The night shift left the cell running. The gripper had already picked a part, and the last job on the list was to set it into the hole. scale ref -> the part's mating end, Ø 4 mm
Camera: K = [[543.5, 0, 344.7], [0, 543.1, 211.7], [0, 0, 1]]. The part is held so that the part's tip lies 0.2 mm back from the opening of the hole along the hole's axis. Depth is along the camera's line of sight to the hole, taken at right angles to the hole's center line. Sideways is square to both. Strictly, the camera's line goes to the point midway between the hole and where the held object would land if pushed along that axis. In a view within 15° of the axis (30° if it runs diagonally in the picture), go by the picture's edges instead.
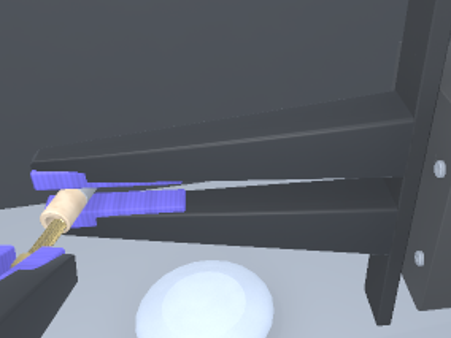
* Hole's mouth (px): [54, 223]
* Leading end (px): [59, 224]
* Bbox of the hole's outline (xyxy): [45, 216, 63, 230]
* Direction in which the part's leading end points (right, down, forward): [0.05, -0.60, 0.80]
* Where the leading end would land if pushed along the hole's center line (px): [59, 223]
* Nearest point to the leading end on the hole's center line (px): [53, 223]
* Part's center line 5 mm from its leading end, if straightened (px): [51, 235]
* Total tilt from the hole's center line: 2°
